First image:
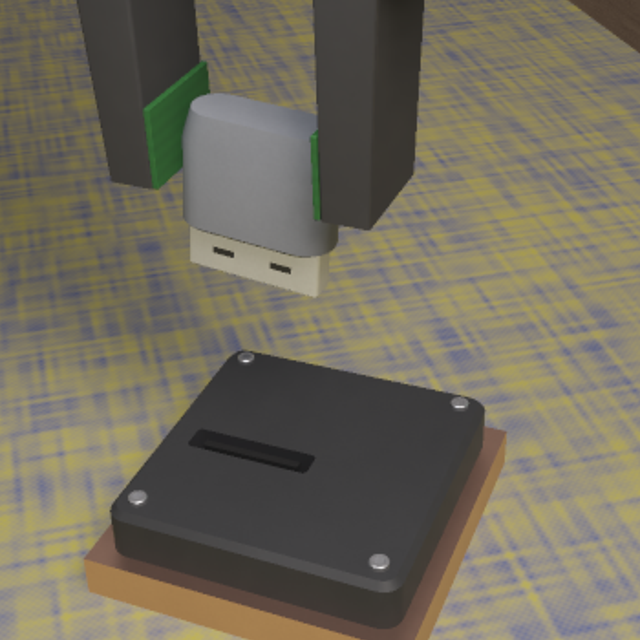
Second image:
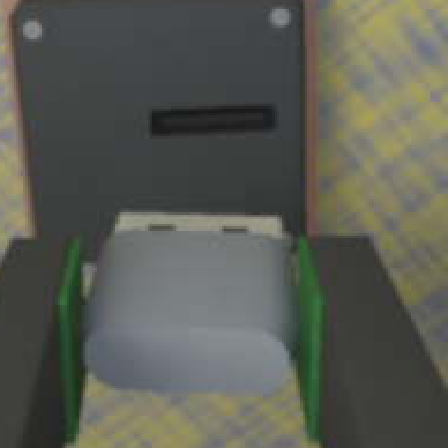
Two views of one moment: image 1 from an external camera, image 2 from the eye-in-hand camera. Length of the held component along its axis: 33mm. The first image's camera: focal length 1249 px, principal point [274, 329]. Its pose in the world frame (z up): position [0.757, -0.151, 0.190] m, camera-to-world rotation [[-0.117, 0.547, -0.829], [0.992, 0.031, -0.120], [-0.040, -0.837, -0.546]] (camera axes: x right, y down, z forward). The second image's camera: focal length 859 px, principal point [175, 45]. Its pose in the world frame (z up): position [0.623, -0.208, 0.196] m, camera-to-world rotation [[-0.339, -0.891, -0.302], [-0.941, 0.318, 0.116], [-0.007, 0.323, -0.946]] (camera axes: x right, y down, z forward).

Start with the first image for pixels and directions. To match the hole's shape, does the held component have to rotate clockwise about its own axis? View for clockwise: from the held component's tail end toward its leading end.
no
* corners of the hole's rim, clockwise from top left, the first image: [199, 428], [316, 456], [305, 474], [186, 444]
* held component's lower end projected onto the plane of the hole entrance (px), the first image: [268, 453]
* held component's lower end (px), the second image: [200, 230]
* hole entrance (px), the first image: [251, 450]
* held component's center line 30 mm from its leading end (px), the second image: [187, 343]
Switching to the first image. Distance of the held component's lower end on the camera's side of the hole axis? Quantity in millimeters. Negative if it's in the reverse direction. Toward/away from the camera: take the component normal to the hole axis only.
1.4
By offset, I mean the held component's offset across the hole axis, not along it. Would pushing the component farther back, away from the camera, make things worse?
No
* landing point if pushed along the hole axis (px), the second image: [196, 122]
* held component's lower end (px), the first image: [258, 272]
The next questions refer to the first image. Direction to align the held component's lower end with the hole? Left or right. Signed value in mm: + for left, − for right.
3.6
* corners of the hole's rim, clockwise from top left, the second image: [149, 110], [276, 104], [276, 130], [150, 136]
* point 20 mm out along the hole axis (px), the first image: [246, 375]
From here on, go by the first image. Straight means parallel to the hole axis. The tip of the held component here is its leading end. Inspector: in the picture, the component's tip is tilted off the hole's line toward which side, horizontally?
Left
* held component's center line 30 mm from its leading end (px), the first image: [262, 133]
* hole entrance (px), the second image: [213, 120]
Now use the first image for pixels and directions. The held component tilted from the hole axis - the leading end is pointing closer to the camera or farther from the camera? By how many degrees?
farther, 2°
